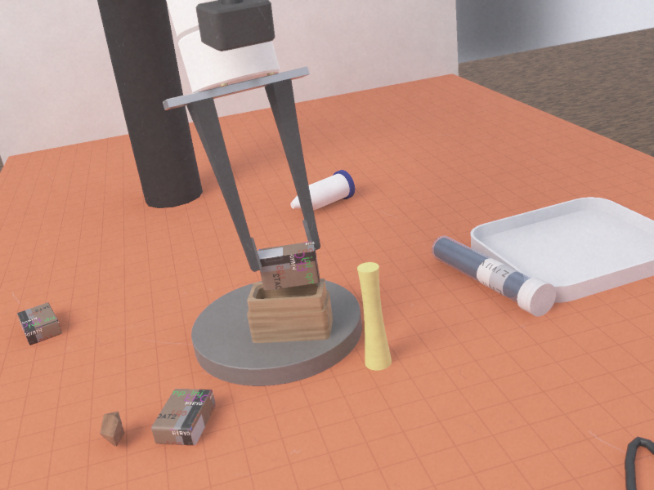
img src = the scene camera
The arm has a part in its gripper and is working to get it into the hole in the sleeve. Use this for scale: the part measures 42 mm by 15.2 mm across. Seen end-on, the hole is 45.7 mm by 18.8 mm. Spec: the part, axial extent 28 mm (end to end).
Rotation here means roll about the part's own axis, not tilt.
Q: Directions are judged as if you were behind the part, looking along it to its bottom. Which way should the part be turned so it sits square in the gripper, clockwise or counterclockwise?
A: counterclockwise
